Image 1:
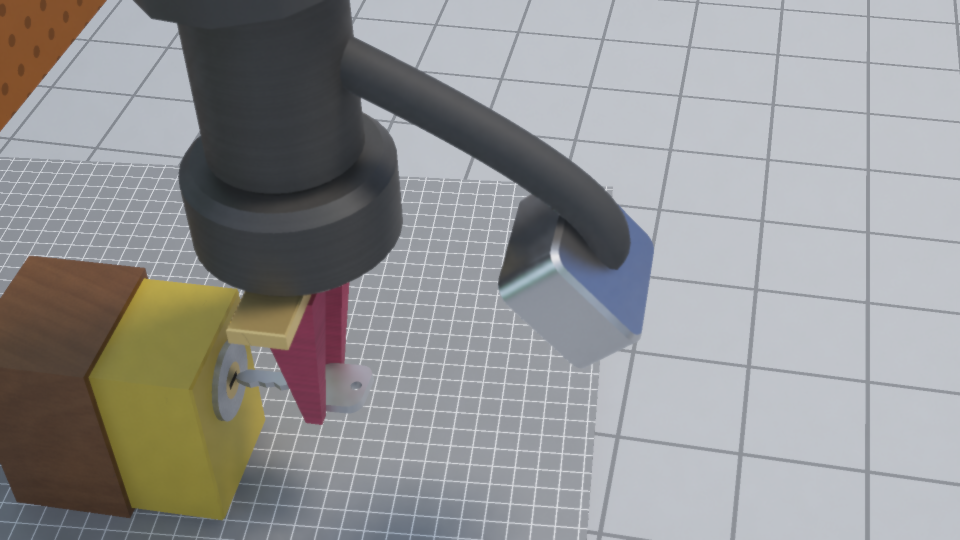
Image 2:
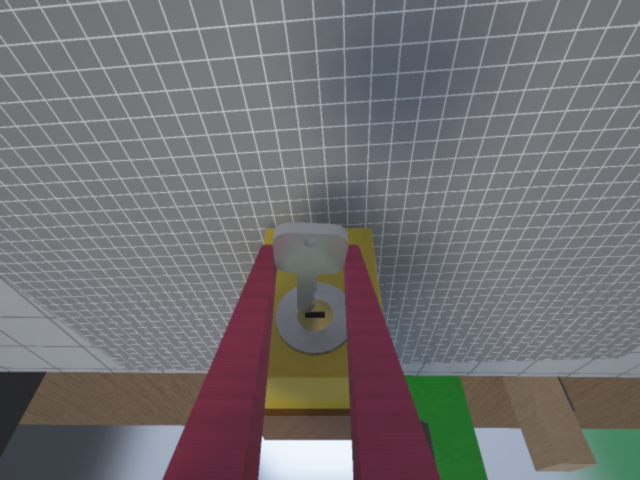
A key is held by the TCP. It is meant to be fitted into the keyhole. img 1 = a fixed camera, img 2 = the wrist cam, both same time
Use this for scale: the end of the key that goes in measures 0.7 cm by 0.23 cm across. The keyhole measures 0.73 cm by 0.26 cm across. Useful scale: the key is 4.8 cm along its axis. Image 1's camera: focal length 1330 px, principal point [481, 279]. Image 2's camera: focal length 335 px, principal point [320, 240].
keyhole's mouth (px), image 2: [315, 314]
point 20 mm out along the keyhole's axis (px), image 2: [314, 282]
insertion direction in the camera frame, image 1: [-0.98, -0.10, 0.16]
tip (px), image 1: [237, 378]
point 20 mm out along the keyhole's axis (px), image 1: [288, 387]

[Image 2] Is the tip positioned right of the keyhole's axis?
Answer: no

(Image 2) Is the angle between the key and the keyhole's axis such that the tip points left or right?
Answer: left

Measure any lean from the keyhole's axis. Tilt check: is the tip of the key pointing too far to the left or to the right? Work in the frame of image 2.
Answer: left

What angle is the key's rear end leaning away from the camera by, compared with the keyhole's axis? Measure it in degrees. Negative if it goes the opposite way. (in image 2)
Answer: -6

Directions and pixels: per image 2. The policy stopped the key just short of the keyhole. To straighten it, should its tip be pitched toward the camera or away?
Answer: Its tip should be pitched toward the camera.
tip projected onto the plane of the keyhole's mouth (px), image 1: [236, 377]
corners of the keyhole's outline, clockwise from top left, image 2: [305, 311], [325, 311], [325, 317], [304, 317]
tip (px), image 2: [306, 309]
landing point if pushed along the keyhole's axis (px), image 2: [306, 309]
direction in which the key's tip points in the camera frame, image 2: [-0.06, 0.59, 0.81]
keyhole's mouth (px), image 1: [233, 380]
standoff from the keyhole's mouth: 0.3 mm

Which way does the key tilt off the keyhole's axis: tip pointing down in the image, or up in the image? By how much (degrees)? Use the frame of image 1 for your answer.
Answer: down, 1°
